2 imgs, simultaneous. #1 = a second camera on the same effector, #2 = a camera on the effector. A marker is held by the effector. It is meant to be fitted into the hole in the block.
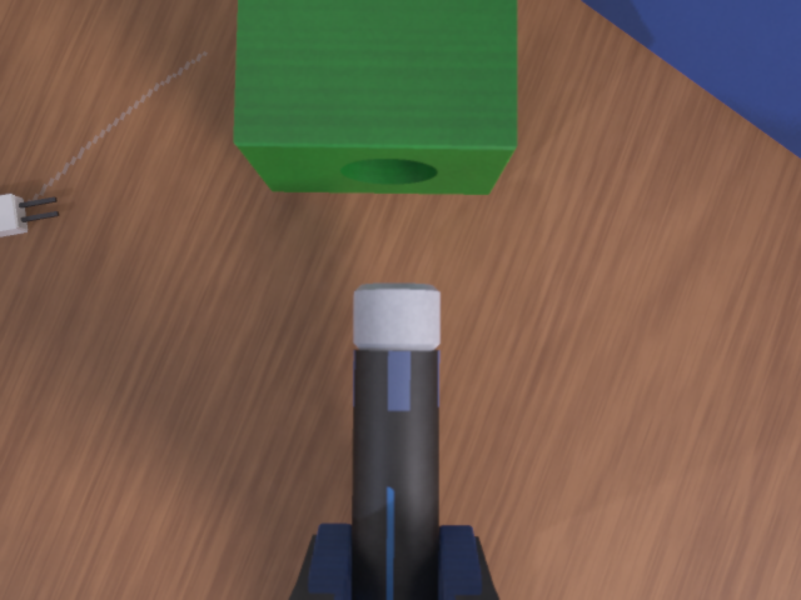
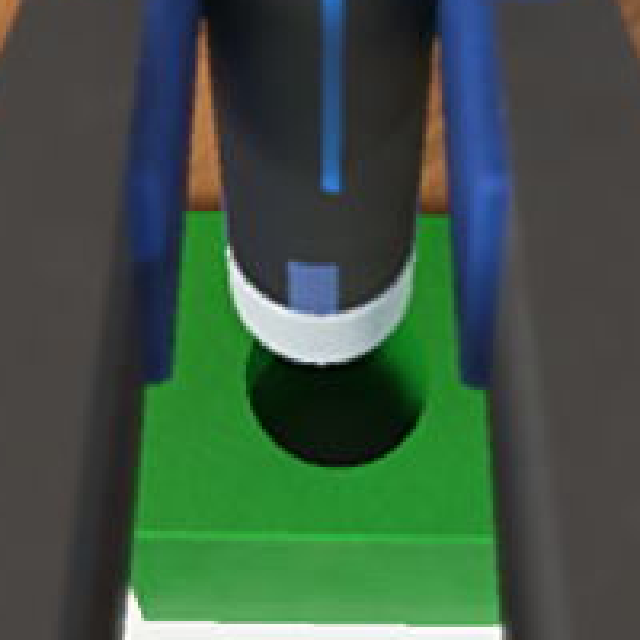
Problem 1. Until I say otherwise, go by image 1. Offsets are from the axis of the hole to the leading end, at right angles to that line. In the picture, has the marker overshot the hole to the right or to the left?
It has overshot to the right.
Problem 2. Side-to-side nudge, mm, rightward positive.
-1 mm
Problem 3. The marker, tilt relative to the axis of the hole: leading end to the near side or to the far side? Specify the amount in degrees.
2° to the near side
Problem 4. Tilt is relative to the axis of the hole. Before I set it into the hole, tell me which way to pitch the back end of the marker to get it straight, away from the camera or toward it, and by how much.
Toward the camera by 2°
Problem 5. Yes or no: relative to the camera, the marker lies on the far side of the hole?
Yes
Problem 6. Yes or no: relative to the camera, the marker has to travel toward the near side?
Yes
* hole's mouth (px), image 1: [389, 172]
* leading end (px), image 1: [396, 285]
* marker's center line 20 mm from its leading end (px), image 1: [396, 418]
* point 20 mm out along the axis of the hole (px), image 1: [387, 304]
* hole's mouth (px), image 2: [337, 376]
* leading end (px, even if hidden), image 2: [321, 280]
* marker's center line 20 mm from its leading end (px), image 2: [320, 158]
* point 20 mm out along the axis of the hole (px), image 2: [341, 286]
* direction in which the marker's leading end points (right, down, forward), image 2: [0.02, 0.56, 0.83]
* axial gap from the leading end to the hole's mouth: 17 mm
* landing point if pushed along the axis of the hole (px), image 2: [320, 357]
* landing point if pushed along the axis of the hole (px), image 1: [398, 175]
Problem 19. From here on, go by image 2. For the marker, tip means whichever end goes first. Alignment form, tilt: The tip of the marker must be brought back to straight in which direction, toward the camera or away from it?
The tip must be brought back 2° away from the camera.
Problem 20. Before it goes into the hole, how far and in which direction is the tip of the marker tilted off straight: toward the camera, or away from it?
2° toward the camera
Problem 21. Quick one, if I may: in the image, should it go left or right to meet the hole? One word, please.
right
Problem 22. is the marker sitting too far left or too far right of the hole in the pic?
too far left
